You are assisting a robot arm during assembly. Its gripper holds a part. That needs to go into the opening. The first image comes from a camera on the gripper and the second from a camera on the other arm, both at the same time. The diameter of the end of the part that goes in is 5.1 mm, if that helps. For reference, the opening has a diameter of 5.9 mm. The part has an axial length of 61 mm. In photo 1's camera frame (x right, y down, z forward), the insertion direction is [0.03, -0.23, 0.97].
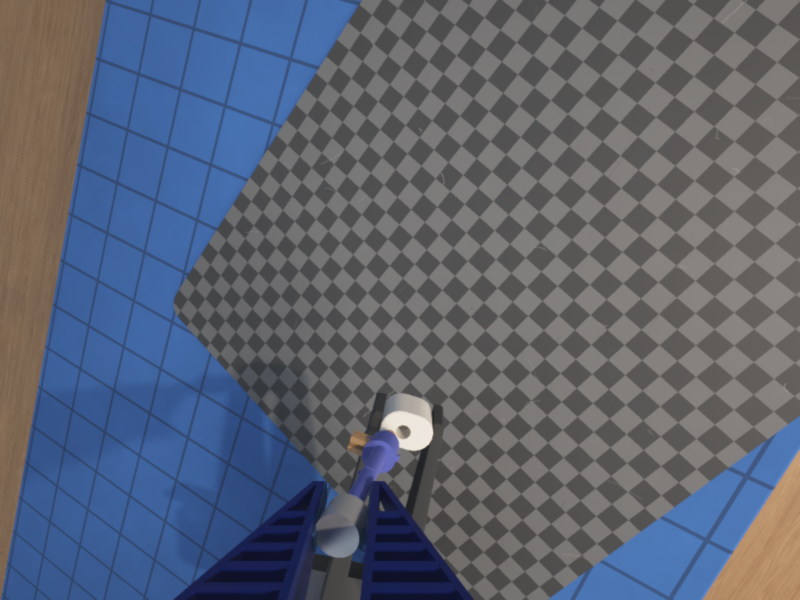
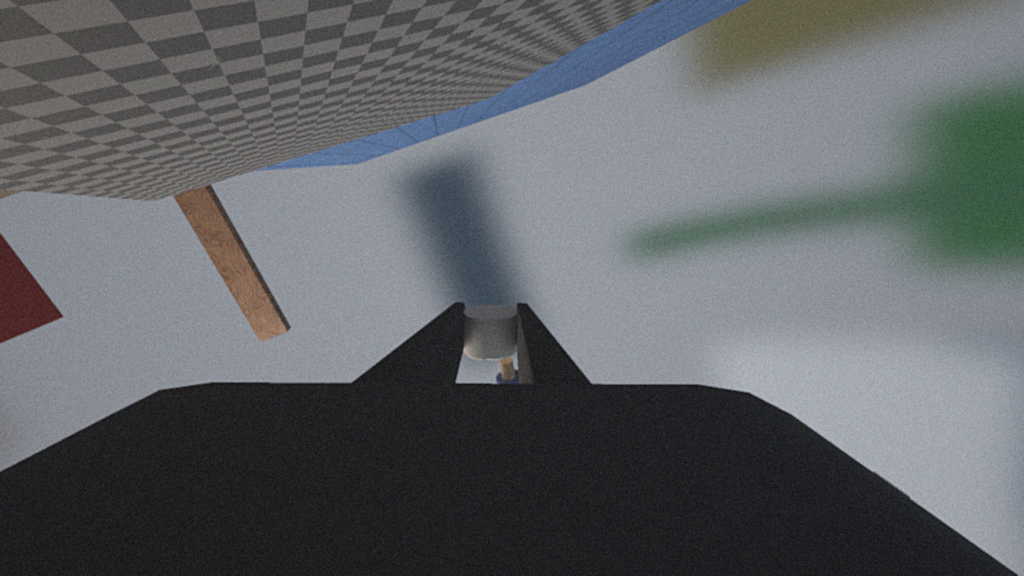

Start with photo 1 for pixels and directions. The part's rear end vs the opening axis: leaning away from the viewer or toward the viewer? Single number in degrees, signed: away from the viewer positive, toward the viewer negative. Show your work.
Tip at [389, 436]
50 mm back along its center line: [349, 511]
If it were straight, that would be at [379, 532]
The difference has a component of 15.2 px toward the viewer
At about 3.24 px/mm, that's 15.2 / 3.24 = 4.7 mm
Its rear end leans asin(4.7 / 50) = 5° that way, so its tip points away from the viewer
=> -5

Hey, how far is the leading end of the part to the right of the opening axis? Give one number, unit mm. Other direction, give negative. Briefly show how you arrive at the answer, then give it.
Tip at [389, 436], opening at [403, 432]
Gap along the axis ≈ 3.2 mm
Pushed straight in, it lands at [390, 431]
Its miss has a component of 13.0 px to the left
Scale that way ≈ 2.68 px/mm
Offset = 13.0 / 2.68 = 4.9 mm
=> -4.9

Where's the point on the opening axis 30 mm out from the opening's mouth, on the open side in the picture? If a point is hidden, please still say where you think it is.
[400, 480]

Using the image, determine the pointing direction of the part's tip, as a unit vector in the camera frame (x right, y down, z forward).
[0.19, -0.13, 0.97]

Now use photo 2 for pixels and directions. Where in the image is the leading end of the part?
[505, 360]

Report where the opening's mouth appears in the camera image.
[493, 351]

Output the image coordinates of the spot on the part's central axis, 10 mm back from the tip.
[509, 382]

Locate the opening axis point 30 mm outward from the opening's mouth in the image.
[492, 419]

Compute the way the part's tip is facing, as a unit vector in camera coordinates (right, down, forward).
[-0.15, -0.92, -0.37]

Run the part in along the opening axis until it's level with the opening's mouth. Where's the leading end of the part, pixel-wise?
[506, 353]

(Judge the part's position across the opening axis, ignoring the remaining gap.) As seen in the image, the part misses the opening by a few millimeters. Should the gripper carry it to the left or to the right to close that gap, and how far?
To the left, 4.8 mm

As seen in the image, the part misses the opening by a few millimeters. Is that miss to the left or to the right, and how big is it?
To the right, 4.8 mm
